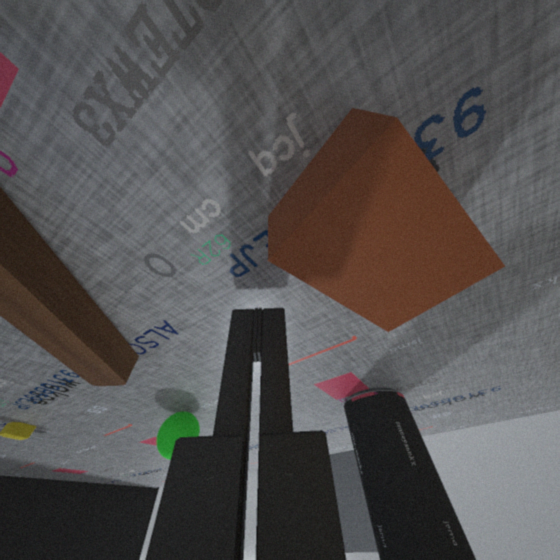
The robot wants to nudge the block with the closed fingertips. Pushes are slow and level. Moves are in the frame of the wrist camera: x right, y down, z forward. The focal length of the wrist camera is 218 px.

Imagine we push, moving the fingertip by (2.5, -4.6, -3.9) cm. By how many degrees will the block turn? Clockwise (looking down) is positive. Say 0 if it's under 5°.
32
